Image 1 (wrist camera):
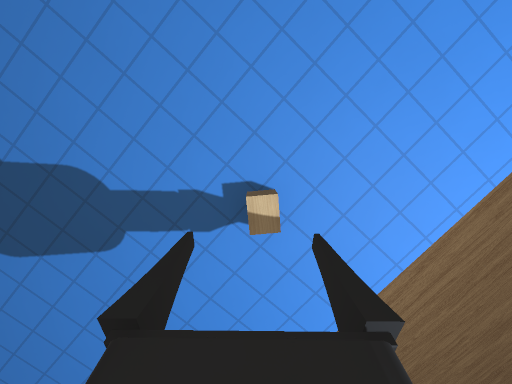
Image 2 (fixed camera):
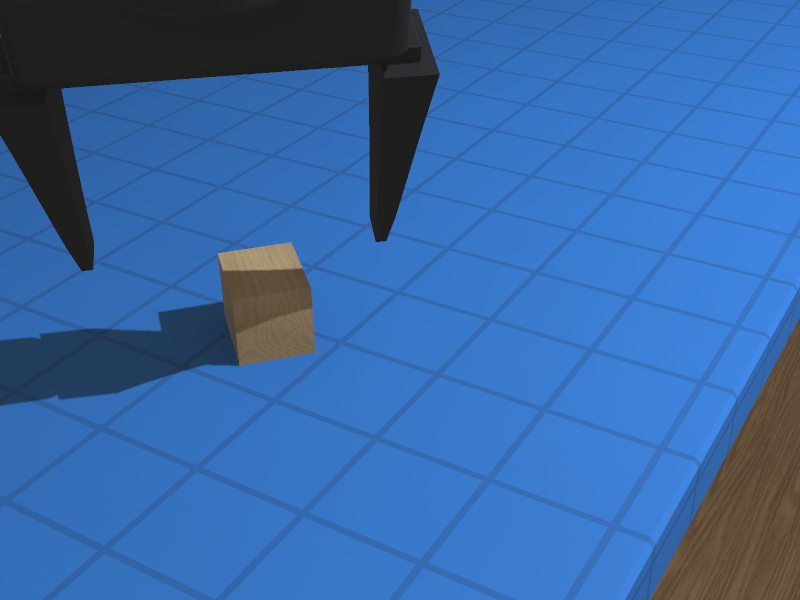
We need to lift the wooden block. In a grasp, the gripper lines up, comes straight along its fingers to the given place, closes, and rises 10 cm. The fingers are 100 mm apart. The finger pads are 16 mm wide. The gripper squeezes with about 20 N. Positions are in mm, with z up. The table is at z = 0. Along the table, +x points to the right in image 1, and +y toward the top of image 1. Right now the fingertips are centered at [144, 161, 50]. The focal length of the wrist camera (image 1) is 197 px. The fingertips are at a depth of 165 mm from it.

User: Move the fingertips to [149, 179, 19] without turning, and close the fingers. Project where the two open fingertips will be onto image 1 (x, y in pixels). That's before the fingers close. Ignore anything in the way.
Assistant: [207, 207] and [308, 209]

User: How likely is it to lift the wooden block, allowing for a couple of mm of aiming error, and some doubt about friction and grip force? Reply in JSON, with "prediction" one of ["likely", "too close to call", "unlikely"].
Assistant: {"prediction": "likely"}
